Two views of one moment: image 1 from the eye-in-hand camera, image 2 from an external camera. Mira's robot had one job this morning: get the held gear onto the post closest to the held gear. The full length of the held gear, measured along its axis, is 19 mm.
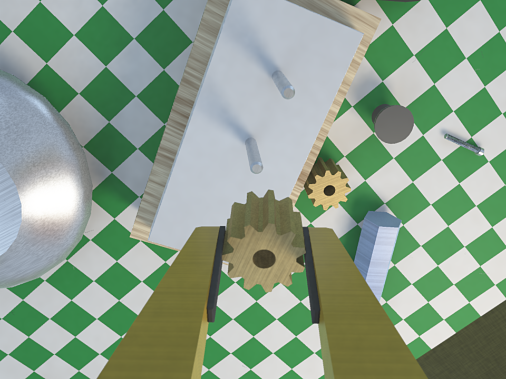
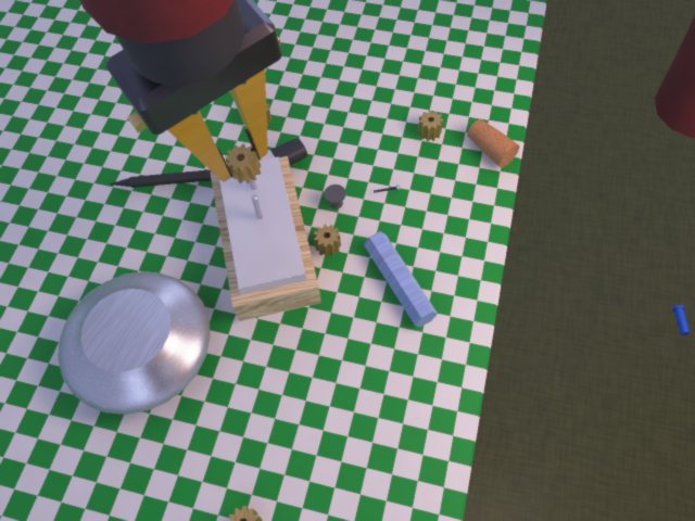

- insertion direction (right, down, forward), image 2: [0.04, 0.48, 0.88]
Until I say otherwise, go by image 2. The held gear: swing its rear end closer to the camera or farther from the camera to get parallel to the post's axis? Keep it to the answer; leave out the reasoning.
farther
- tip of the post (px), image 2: x=254, y=196
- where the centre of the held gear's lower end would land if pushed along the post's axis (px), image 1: x=254, y=174
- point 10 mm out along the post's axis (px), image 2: x=252, y=189
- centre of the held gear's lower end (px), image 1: x=264, y=222
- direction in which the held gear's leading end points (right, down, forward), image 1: [0.02, -0.46, 0.89]
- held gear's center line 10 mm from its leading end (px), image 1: x=264, y=240
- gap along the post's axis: 38.4 mm
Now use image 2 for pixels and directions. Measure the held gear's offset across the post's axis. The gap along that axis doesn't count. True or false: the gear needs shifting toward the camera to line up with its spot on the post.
False
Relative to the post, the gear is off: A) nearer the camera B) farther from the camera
A
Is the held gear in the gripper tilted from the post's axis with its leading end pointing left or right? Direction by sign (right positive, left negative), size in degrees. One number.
5
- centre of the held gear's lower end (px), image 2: x=246, y=170
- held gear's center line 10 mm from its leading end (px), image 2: x=243, y=163
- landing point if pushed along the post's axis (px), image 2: x=254, y=199
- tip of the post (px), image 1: x=256, y=168
